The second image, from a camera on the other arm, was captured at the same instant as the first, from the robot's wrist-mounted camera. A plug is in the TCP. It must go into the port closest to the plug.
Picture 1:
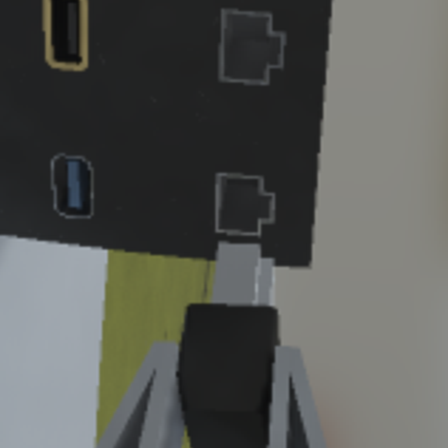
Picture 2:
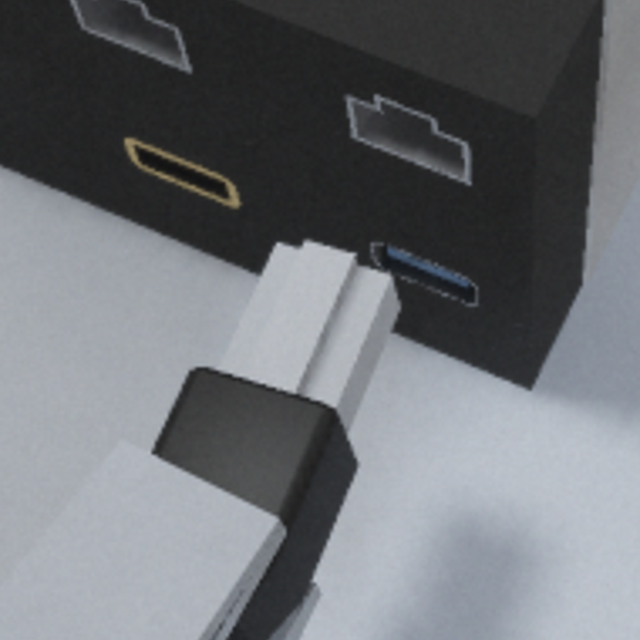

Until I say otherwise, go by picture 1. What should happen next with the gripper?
Tilt the plug's rear end 5° nearer to the camera, pivoting on its tip. Roll it 4° clockwise, as seen from its rear end. Shift the plug 1.8 mm to the left and 0.8 mm nearer to the camera. Then push it straight in.
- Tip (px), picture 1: [240, 267]
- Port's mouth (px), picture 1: [238, 205]
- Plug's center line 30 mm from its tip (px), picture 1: [227, 407]
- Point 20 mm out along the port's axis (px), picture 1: [229, 274]
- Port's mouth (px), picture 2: [409, 140]
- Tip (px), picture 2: [340, 273]
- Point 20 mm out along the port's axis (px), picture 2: [316, 307]
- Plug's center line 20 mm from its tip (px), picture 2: [257, 463]
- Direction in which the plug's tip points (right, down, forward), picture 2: [0.33, -0.85, 0.42]
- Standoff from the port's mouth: 16.6 mm
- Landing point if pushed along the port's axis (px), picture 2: [417, 135]
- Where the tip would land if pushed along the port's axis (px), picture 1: [248, 210]
